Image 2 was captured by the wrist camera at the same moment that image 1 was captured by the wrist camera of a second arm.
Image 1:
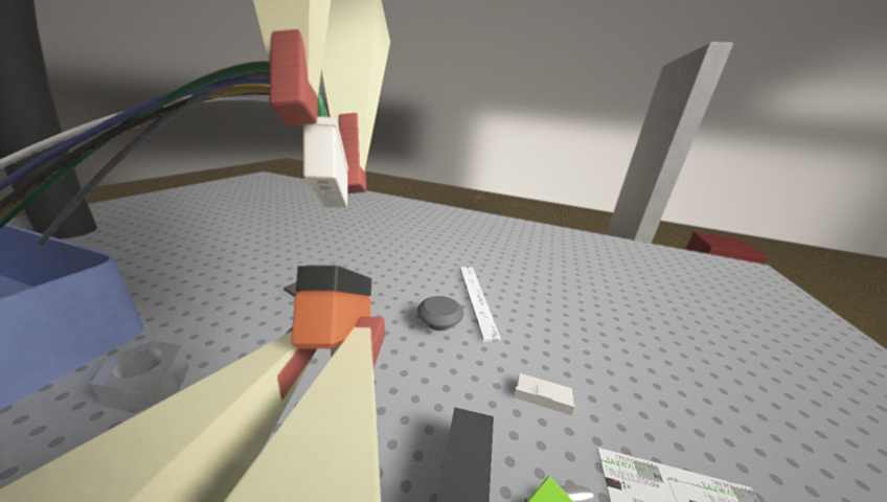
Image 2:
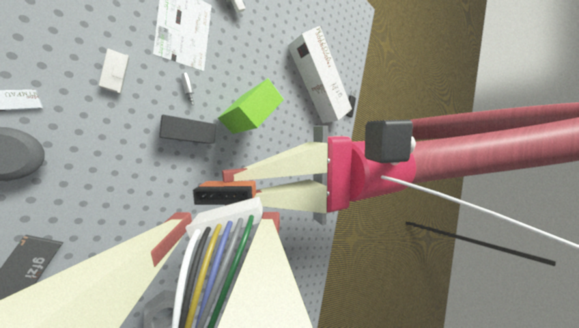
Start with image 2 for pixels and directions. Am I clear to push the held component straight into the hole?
Not yet. Swing the held component's back end 6° left, pivoting on its leading end. Turn it 13° clockwise, as seen from its back end. Shift the held component 14.5 mm left. Then slide it straight in.
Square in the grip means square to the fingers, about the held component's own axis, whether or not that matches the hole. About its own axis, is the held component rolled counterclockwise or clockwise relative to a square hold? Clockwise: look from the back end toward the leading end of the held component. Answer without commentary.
Counterclockwise
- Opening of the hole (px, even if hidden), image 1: (341, 273)
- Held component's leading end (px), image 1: (329, 195)
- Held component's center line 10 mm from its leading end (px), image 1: (329, 166)
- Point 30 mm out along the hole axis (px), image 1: (346, 195)
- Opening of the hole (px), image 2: (221, 196)
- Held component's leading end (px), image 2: (230, 211)
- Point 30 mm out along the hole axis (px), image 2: (203, 214)
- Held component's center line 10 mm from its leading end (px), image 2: (227, 218)
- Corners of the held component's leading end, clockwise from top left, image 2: (197, 213), (259, 196), (262, 208), (202, 225)
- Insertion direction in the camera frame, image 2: [0.02, -0.18, 0.98]
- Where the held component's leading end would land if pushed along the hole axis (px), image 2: (241, 197)
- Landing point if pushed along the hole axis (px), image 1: (324, 268)
